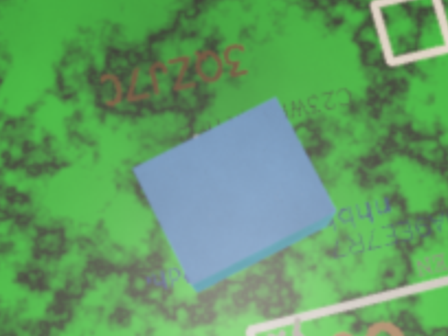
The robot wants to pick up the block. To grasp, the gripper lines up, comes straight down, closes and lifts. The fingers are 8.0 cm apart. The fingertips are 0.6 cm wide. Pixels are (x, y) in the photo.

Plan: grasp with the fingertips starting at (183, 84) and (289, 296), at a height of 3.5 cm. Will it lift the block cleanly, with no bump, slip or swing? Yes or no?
Yes
